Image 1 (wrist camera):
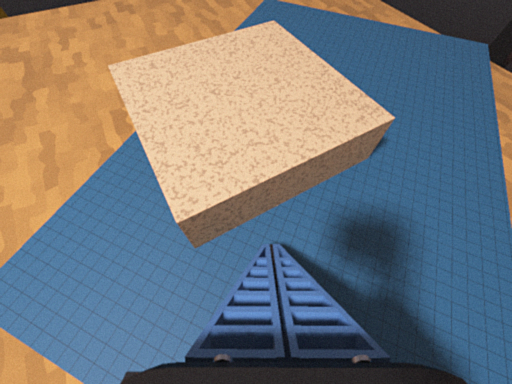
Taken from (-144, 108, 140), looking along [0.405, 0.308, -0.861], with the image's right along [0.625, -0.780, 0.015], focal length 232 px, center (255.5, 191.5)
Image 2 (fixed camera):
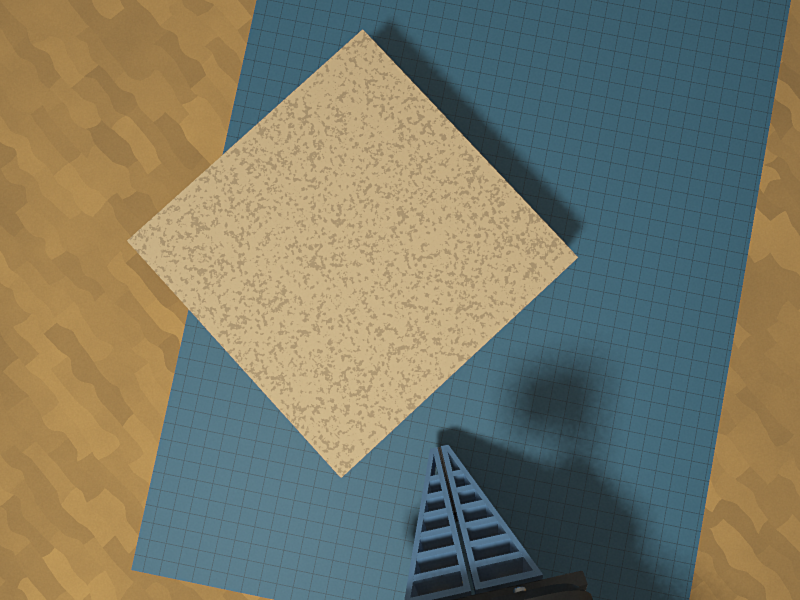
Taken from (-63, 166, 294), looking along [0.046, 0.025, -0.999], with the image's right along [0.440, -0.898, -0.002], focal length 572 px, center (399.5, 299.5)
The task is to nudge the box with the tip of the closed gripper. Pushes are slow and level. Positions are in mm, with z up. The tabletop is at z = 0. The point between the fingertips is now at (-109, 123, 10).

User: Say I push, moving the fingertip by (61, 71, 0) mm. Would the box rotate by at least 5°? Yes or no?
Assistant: No

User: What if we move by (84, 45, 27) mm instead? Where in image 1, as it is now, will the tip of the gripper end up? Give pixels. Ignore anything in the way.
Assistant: (295, 101)
